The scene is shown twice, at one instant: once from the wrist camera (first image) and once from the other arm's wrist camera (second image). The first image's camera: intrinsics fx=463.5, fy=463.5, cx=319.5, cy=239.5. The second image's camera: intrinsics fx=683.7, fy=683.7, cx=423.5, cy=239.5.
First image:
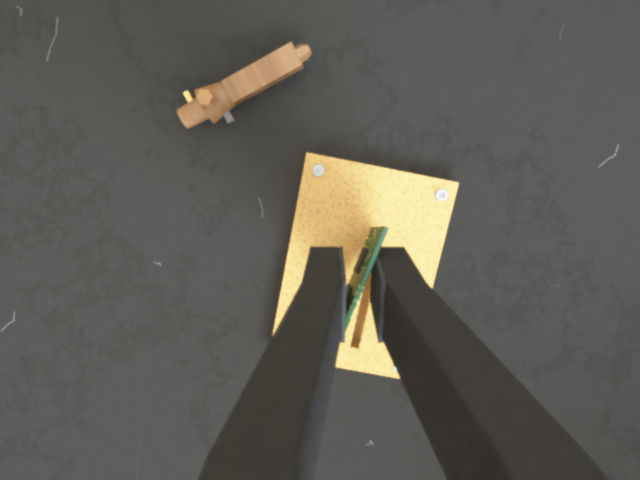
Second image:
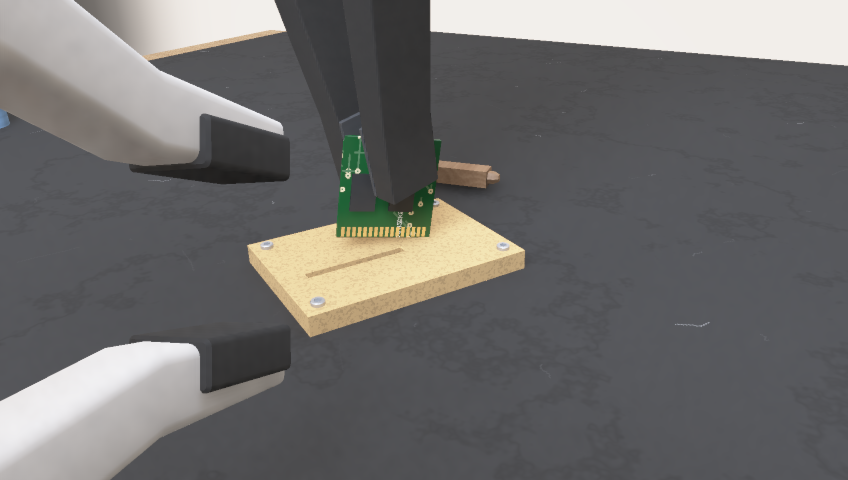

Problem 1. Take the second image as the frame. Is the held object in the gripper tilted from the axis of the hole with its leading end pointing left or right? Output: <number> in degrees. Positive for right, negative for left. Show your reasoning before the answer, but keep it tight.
Leading end at (383, 236)
10 mm back along its center line: (386, 210)
If it were straight, that would be at (382, 211)
The difference has a component of 4.2 px right
At about 2.85 px/mm, that's 4.2 / 2.85 = 1.5 mm
Its back end leans asin(1.5 / 10) = 9° that way, so its leading end points left
So: -9

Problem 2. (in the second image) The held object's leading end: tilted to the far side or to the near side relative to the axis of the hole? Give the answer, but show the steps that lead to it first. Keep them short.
Leading end at (383, 236)
10 mm back along its center line: (386, 210)
If it were straight, that would be at (382, 211)
The difference has a component of 1.2 px to the far side
At about 1.13 px/mm, that's 1.2 / 1.13 = 1.1 mm
Its back end leans asin(1.1 / 10) = 6° that way, so its leading end points to the near side
So: near side

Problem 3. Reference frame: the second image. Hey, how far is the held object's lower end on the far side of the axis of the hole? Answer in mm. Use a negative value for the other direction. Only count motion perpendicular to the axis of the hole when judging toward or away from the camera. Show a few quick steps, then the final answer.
The second image: leading end at (383, 236), hole at (356, 261)
The first image: leading end at (355, 270), hole at (364, 305)
Let g be the gap along the axis, d the offset away from the second image's camera, and s the offset to the right in the second image
s ≈ 9.8 mm
In the second image it looks 8.1 mm out along the axis: 0.89 g + 0.46 d - 0.01 s = 8.1
In the first image it looks -13.5 mm out along the axis: 0.34 g - 0.74 d - 0.58 s = -13.5
Solving: g = 3.0 mm, d = 12.0 mm
So: 12.0

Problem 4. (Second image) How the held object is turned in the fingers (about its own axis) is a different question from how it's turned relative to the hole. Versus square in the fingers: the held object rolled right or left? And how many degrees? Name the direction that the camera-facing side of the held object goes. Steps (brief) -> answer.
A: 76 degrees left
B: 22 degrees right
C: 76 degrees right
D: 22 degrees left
Across its leading end, its midline runs from (336, 236) to (428, 236)
Square in the fingers, that would run from (344, 243) to (419, 230)
So it's rolled about 22° left
So: D

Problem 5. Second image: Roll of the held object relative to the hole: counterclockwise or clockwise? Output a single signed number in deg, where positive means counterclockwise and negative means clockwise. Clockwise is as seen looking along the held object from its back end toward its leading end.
-11

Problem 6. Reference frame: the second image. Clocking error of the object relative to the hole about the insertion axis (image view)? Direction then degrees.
CW 11 deg

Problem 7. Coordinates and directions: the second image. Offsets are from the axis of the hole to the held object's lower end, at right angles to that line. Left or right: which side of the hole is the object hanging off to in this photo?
right

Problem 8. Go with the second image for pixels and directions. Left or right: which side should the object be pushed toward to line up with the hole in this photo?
left
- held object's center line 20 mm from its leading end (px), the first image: (360, 275)
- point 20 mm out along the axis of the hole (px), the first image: (369, 324)
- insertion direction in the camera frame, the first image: [0.00, -0.20, 0.98]
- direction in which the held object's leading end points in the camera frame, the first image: [0.00, -0.02, 1.00]
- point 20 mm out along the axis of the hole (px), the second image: (353, 207)
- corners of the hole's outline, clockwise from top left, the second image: (305, 273), (400, 246), (405, 250), (308, 277)
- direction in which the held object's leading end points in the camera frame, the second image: [-0.12, 0.94, 0.32]
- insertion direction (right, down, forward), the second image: [0.02, 0.90, 0.43]
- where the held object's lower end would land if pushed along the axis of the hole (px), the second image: (383, 244)
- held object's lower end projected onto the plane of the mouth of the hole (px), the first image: (354, 268)
